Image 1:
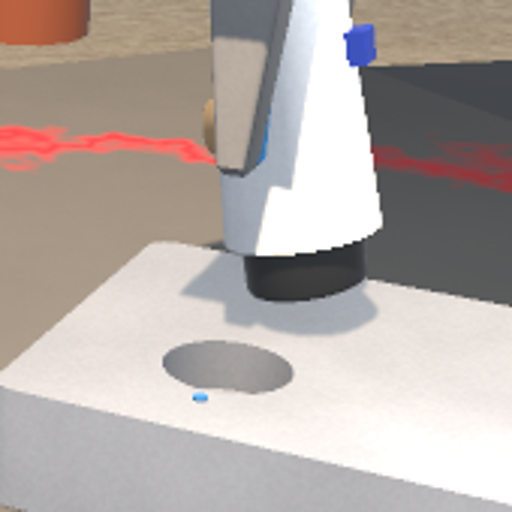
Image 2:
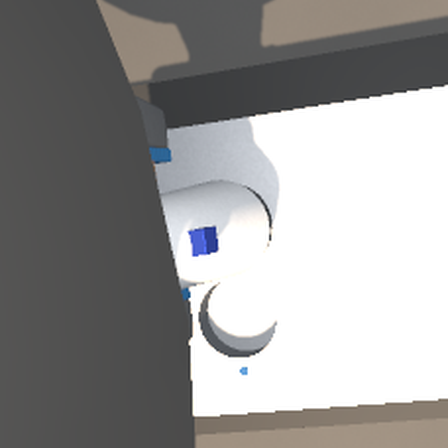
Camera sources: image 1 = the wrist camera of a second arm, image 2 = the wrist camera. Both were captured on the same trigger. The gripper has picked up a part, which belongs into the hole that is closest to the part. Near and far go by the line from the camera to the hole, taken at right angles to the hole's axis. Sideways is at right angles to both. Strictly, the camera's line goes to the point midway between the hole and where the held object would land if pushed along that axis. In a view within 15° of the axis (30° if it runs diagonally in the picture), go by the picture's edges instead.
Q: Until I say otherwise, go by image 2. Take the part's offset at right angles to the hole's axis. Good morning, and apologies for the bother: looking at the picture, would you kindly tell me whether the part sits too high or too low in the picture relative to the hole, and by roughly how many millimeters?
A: Too high, by 17.4 mm

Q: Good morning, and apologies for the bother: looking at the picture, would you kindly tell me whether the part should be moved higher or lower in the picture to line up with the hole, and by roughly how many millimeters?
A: Lower, by 17.4 mm

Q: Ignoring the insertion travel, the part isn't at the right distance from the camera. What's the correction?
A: Move it farther from the camera.

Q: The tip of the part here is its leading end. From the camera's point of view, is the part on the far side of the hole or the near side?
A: The near side

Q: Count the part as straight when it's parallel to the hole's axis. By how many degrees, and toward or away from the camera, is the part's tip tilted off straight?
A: 14 degrees, toward the camera.
